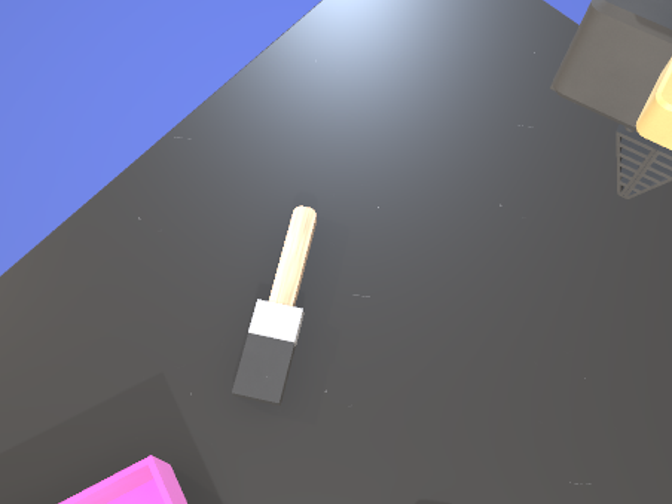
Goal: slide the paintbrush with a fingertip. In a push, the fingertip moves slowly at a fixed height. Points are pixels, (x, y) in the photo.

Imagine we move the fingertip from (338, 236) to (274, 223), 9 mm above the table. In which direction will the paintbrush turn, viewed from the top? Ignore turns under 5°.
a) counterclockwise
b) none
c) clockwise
a
